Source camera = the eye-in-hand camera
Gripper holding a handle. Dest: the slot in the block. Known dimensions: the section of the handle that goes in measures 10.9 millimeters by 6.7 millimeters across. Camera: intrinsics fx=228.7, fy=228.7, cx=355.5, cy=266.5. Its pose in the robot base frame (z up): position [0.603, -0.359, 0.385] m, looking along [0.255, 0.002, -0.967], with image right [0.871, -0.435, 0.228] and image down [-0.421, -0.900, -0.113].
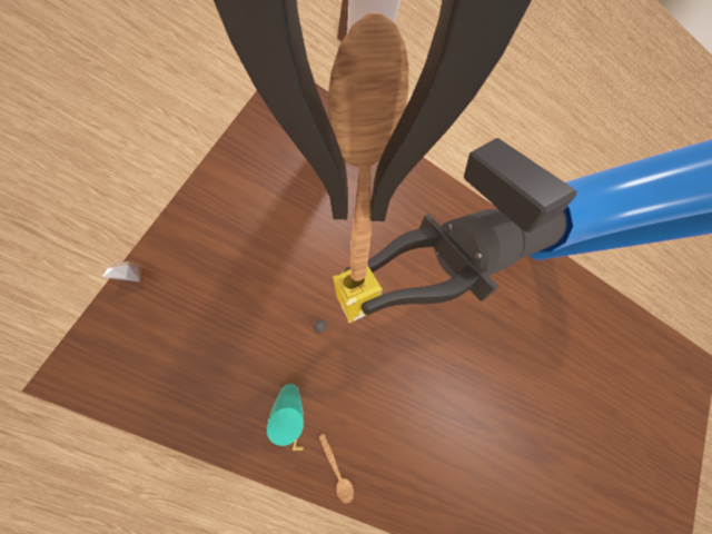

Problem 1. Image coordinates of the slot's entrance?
[354, 280]
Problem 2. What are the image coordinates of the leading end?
[358, 277]
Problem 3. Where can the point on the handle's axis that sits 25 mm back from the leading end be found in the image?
[359, 255]
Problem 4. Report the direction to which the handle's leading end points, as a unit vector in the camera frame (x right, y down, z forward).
[-0.02, 0.58, 0.82]
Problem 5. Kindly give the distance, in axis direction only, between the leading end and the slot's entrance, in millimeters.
0 mm
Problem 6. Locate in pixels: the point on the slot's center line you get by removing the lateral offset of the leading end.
[354, 280]
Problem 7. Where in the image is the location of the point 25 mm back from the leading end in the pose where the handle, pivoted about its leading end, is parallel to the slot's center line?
[357, 256]
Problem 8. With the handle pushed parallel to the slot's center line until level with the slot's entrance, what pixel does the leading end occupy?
[358, 278]
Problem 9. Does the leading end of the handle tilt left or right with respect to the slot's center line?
left
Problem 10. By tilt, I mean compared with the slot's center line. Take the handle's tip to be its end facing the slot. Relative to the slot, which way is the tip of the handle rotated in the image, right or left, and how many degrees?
Left, 2.9 degrees
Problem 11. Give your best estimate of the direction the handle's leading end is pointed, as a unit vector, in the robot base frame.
[-0.06, -0.51, -0.86]
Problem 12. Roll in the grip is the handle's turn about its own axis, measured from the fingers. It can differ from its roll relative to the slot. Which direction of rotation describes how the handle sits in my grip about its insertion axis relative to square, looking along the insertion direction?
Counterclockwise
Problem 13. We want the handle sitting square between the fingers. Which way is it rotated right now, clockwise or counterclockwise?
Right now it's rotated counterclockwise, by 22.2°.
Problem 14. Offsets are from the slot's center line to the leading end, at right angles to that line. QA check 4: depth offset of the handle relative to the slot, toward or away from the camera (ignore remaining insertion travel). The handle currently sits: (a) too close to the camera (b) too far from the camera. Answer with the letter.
b
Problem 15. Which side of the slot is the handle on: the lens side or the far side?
the far side
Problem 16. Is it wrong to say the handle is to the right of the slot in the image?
No
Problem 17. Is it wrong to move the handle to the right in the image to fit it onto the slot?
Yes
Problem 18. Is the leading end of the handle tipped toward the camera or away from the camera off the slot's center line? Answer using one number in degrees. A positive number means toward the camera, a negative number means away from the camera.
1.3
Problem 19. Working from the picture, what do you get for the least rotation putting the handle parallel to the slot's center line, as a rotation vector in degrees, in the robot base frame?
[0, -3, 2]
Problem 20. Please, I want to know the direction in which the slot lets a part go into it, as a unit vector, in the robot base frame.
[0.00, -0.51, -0.86]
